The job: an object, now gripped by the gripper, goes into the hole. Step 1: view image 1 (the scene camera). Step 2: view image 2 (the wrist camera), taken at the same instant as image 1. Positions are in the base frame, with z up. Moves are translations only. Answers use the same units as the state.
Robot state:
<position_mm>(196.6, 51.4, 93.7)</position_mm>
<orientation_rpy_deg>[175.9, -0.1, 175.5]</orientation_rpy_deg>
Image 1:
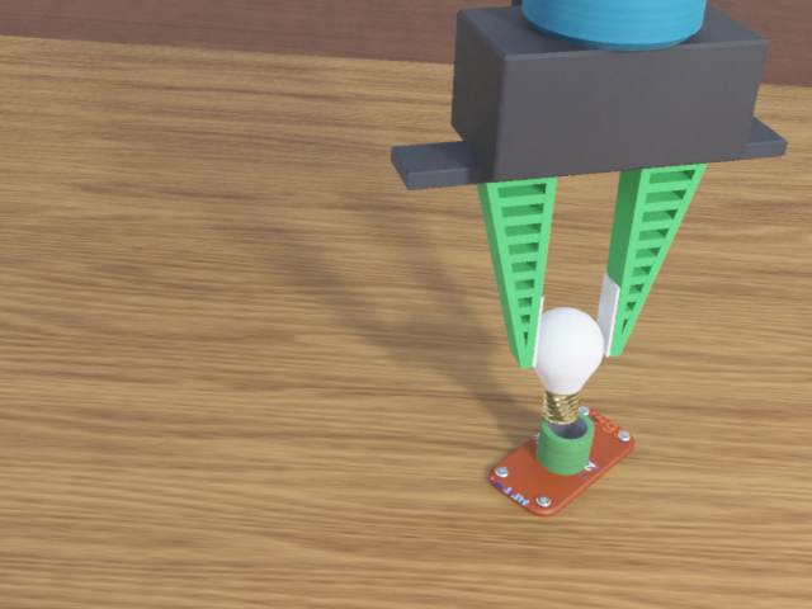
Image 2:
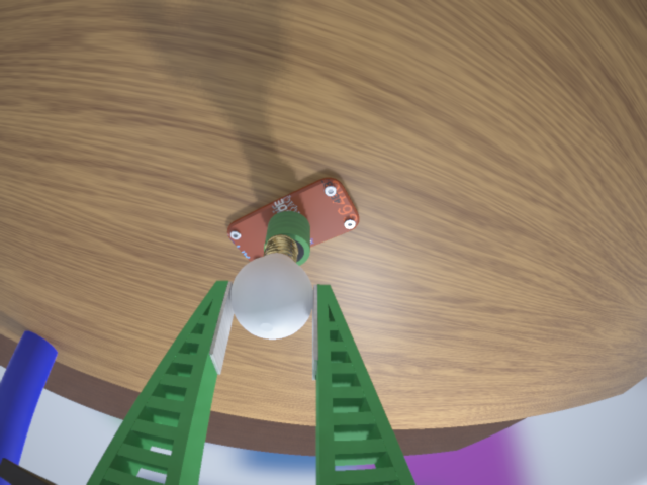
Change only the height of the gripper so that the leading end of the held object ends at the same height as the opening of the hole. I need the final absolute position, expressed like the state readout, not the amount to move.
(196.6, 51.4, 91.5)
